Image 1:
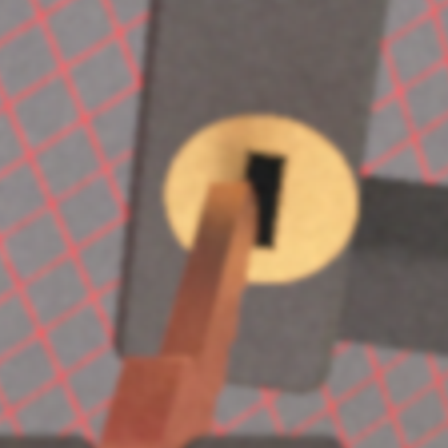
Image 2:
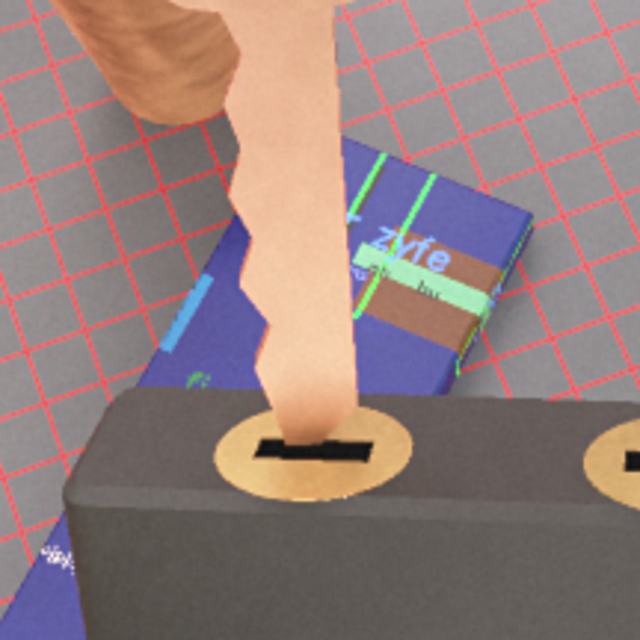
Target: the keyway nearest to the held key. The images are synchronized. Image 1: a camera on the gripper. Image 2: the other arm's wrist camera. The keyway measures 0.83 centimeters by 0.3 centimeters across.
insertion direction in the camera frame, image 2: [0.01, 0.83, 0.56]
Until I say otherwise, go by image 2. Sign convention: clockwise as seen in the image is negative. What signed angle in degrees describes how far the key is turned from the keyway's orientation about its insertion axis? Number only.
9
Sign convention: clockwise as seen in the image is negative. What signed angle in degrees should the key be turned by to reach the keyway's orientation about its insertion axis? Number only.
-9
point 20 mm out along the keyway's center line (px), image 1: [234, 341]
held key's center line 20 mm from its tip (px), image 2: [282, 170]
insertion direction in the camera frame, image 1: [0.12, -0.51, 0.85]
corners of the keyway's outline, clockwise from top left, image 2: [261, 438], [375, 442], [368, 463], [252, 458]
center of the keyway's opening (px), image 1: [261, 200]
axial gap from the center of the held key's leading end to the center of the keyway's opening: 0 mm
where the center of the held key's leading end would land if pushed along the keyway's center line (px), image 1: [236, 209]
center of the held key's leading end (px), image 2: [303, 435]
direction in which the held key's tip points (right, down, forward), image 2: [0.01, 0.85, 0.53]
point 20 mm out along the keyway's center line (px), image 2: [292, 186]
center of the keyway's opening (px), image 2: [314, 450]
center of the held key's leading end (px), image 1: [236, 210]
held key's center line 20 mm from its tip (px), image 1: [198, 351]
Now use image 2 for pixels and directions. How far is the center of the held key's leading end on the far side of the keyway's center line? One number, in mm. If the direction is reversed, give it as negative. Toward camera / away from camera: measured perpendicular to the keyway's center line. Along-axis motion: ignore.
2
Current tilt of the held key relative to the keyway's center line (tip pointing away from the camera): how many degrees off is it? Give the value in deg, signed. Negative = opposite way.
-2
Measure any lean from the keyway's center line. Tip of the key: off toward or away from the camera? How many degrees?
Toward, 2°
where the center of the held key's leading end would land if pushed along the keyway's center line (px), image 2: [303, 438]
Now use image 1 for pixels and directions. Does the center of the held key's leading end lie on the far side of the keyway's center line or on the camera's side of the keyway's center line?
far side
